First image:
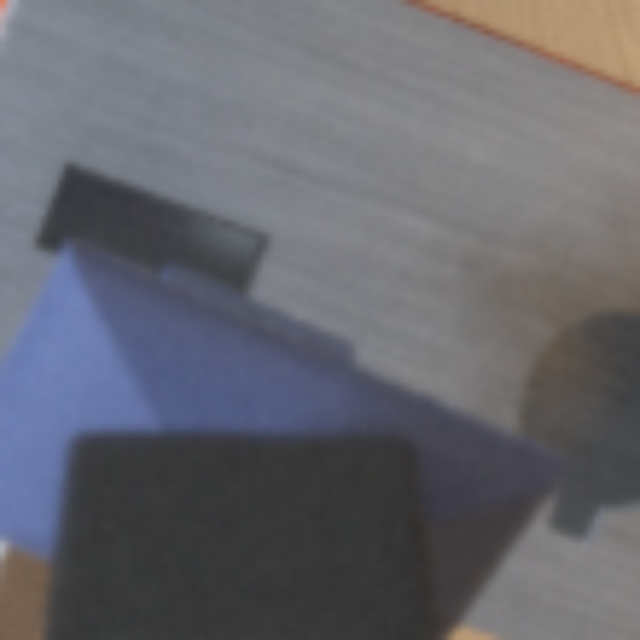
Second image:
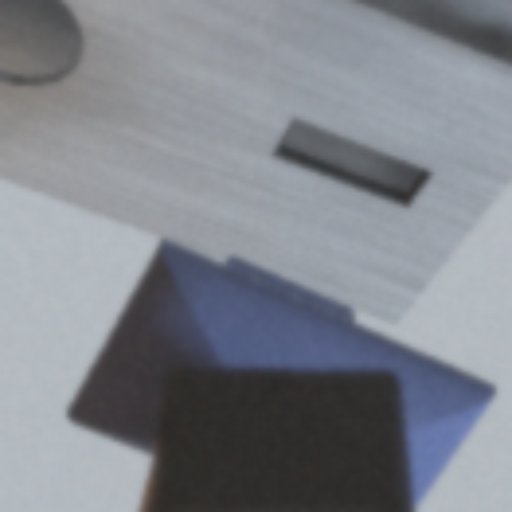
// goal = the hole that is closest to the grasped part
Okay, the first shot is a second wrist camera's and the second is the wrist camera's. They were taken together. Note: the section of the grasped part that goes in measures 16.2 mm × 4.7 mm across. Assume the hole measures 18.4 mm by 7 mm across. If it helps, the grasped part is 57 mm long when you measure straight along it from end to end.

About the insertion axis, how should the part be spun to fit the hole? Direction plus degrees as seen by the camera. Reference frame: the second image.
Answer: CCW 4.4°
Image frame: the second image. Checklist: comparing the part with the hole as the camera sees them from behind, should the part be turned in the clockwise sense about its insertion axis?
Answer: No
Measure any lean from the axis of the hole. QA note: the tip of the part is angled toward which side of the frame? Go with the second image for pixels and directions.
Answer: Left
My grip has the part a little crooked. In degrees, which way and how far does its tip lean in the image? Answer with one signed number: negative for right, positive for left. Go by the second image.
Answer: 5.9°
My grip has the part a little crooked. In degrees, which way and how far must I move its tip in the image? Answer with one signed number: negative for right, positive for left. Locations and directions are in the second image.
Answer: -5.9°
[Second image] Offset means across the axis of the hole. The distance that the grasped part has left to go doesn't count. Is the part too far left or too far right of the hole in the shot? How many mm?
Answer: Left, 5 mm
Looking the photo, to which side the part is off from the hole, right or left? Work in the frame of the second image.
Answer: Left
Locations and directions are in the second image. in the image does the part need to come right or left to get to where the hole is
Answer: right
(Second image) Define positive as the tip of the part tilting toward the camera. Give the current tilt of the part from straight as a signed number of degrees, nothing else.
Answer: -21.1
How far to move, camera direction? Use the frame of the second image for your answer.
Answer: 2 mm away from the camera.
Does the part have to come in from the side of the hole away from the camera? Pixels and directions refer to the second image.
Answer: No
